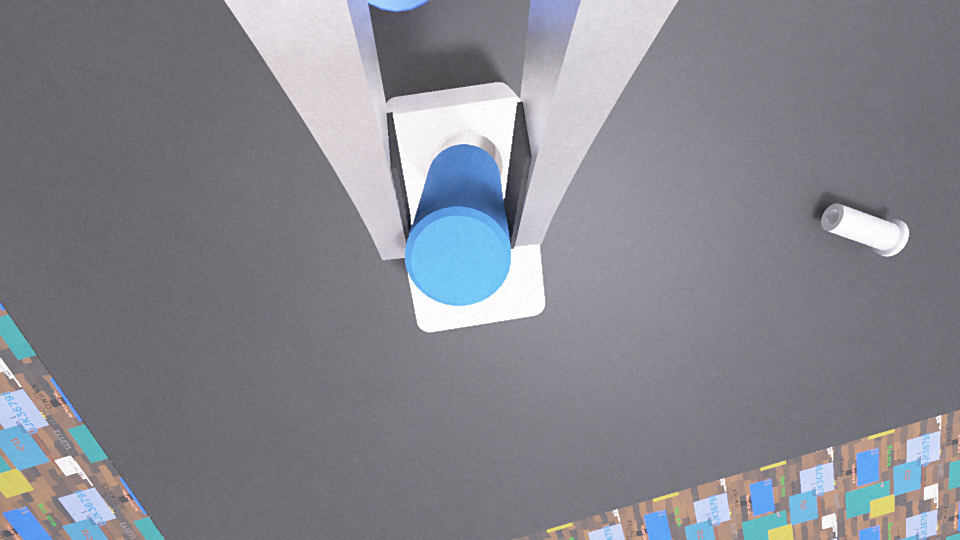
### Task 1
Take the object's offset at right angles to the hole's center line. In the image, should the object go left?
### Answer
No
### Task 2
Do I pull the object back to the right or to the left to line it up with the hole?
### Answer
right
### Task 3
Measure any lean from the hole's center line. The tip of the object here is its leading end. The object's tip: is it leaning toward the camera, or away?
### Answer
away
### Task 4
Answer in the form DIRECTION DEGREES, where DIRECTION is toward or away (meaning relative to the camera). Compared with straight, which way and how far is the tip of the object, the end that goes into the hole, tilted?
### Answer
away 3
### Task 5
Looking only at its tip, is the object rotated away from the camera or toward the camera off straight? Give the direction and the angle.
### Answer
Away from the camera, 3°
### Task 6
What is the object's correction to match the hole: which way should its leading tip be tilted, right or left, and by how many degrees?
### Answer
Left, 5 degrees
